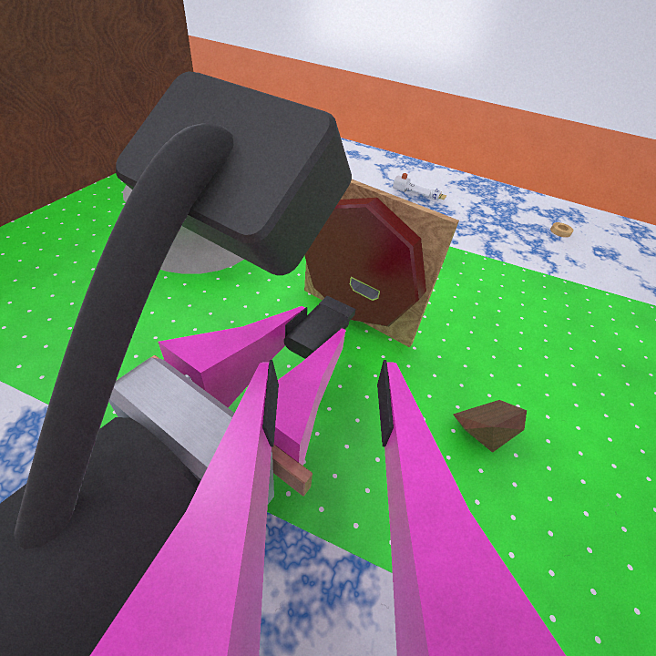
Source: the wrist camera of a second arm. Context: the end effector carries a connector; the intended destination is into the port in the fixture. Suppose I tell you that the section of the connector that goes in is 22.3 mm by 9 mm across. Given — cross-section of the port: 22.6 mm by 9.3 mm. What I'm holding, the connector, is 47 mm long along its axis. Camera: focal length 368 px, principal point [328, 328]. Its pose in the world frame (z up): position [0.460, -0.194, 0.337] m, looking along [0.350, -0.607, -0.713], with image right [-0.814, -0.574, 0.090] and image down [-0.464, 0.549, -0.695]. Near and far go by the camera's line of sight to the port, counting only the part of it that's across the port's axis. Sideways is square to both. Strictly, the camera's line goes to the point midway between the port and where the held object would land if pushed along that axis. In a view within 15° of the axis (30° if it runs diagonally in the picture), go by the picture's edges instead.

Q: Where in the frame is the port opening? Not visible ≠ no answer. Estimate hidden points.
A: [364, 289]
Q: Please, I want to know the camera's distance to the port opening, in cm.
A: 26.4 cm
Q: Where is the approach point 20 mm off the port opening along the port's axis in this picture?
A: [348, 304]
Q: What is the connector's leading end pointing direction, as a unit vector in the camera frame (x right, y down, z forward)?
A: [0.53, -0.57, 0.63]
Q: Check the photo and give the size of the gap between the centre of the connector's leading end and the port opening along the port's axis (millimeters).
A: 25.7 mm
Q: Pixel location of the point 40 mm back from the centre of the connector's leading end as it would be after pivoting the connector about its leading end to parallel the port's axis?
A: [303, 341]
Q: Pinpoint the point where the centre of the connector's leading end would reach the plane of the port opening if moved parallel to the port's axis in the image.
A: [360, 288]
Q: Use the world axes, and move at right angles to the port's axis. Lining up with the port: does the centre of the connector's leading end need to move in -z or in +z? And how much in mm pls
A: +z, 0.4 mm
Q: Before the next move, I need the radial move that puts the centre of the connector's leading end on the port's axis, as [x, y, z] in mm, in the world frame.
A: [-2.8, 0.0, 0.4]
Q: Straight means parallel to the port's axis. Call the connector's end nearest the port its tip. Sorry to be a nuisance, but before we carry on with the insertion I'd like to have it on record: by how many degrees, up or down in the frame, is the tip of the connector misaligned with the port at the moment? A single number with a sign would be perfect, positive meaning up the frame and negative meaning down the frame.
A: +2.9°
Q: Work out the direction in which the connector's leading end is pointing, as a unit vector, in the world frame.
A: [0.06, -1.00, 0.00]
